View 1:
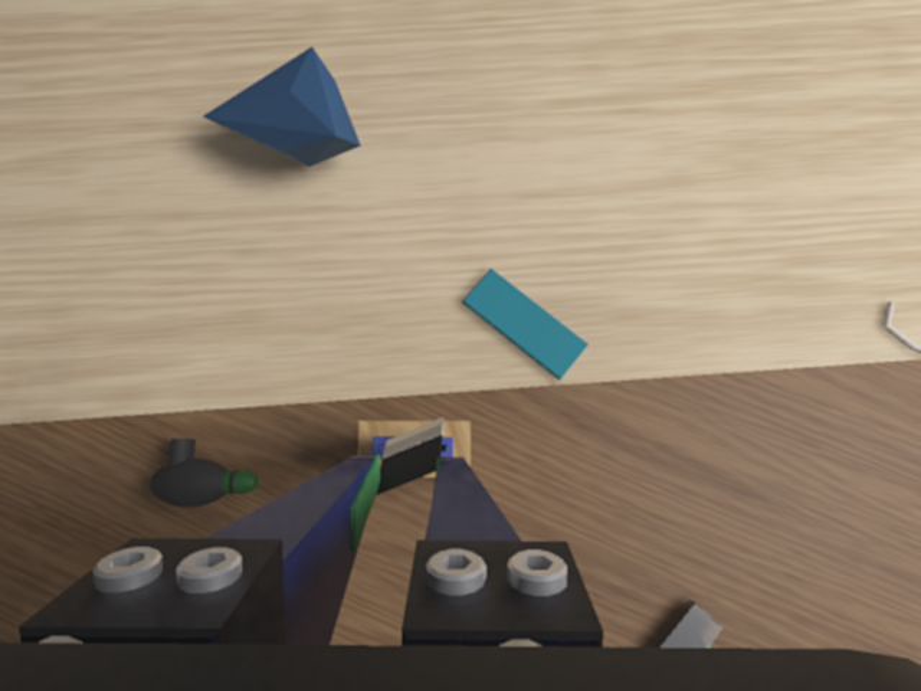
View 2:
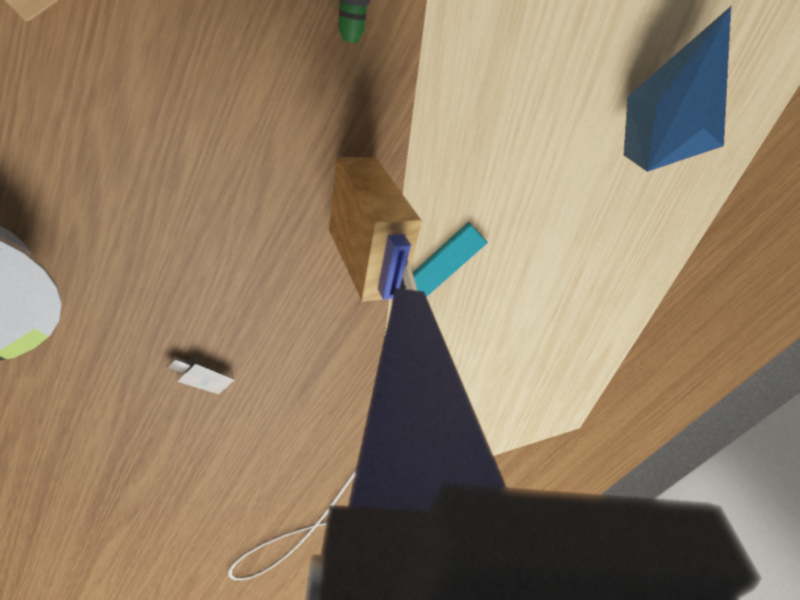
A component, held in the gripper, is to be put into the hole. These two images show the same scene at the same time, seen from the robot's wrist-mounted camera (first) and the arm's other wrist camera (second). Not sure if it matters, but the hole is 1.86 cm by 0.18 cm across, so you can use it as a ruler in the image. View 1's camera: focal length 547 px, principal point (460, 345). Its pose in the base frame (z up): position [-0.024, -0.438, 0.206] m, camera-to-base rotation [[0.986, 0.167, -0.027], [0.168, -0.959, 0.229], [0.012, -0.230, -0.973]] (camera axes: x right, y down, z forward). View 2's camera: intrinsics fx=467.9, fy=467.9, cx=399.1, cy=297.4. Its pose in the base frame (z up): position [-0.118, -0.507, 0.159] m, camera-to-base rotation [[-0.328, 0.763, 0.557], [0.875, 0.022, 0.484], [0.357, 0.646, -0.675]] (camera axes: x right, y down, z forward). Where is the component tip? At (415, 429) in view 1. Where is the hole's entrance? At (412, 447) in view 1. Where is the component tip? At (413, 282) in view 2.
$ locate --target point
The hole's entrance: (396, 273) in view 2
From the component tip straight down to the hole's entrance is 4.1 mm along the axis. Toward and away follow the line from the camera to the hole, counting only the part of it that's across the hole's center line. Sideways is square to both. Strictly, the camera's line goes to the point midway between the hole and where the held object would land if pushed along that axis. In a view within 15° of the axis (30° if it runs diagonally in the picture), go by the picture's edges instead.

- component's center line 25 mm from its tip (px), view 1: (406, 477)
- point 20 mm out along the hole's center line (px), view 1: (406, 443)
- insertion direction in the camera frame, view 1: [-0.01, 0.23, 0.97]
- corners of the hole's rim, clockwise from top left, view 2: (399, 251), (404, 250), (394, 294), (389, 295)
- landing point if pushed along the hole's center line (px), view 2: (409, 274)
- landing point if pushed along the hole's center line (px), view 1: (416, 430)
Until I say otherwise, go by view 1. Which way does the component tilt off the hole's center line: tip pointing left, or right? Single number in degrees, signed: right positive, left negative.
1
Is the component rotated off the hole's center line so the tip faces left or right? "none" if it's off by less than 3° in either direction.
none
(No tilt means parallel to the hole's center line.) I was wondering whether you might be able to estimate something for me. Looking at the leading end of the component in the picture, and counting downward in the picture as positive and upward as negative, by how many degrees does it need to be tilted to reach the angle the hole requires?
+31°
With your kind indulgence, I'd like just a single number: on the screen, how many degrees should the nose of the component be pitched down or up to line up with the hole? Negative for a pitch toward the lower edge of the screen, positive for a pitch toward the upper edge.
-31°
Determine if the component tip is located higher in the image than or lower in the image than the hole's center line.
higher
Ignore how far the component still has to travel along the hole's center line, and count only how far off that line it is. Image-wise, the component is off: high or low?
High
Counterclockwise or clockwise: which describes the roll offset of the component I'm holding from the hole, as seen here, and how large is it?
Counterclockwise, 25°.
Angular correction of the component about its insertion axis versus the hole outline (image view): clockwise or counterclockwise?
clockwise
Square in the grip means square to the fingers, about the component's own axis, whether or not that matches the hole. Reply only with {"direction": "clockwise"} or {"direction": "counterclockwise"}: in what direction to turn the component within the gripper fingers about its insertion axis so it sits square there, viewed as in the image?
{"direction": "clockwise"}
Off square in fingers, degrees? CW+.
-25°
